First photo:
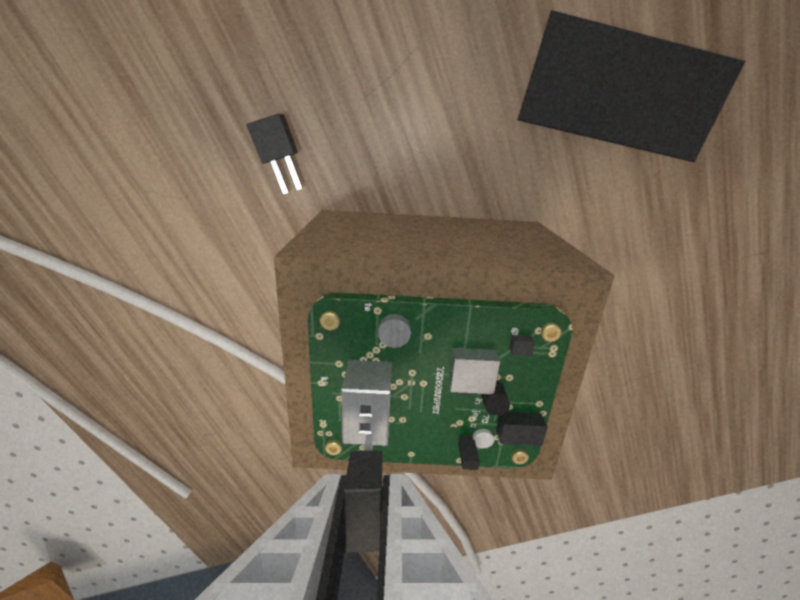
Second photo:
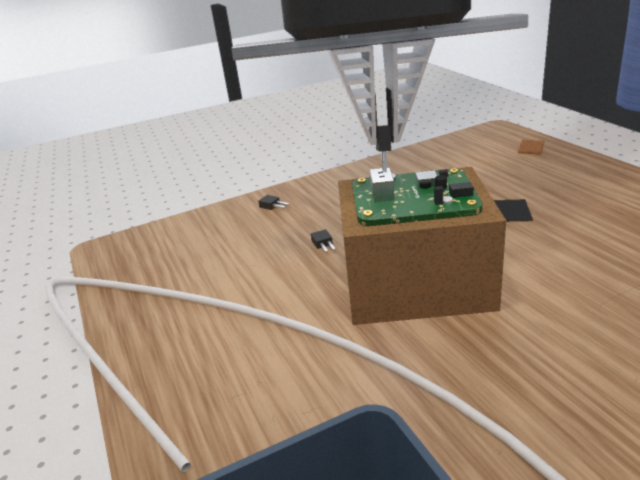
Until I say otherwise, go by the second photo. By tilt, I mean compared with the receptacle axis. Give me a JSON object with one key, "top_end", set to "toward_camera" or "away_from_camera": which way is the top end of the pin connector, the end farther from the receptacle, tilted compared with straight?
{"top_end": "away_from_camera"}

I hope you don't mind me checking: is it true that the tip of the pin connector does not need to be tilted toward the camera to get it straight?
Yes

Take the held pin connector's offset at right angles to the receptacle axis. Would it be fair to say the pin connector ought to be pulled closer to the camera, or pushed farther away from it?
pushed

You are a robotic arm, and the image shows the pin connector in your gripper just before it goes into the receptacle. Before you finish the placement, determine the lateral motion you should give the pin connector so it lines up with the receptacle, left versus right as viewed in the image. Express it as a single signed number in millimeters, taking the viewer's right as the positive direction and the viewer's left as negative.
-2 mm

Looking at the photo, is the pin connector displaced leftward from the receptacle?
No

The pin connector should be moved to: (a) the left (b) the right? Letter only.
a
